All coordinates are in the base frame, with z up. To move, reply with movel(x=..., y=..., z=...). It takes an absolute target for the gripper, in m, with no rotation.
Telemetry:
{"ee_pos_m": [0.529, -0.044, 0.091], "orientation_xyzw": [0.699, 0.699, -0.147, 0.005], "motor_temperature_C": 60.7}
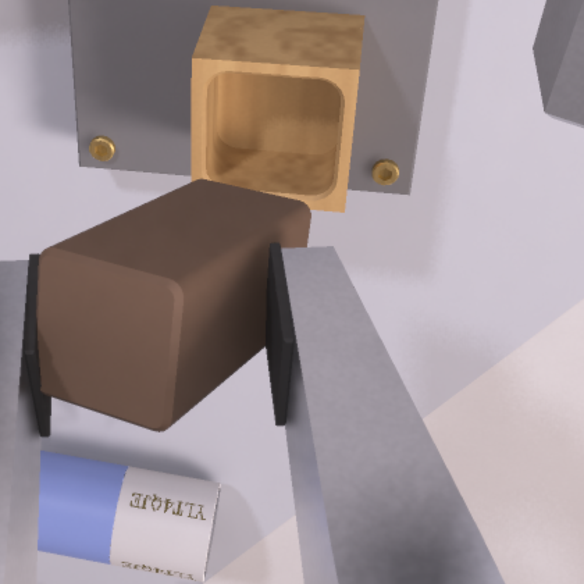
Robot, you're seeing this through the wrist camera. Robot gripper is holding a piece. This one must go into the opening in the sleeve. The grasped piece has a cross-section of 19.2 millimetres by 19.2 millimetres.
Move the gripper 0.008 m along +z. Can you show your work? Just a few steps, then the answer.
Now at [0.529, -0.044, 0.091]
Move by [0.000, 0.000, 0.008]
x: 0.529 + 0.000 = 0.529
y: -0.044 + 0.000 = -0.044
z: 0.091 + 0.008 = 0.099
So: movel(x=0.529, y=-0.044, z=0.099)
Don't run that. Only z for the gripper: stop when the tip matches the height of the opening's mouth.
movel(x=0.529, y=-0.044, z=0.053)
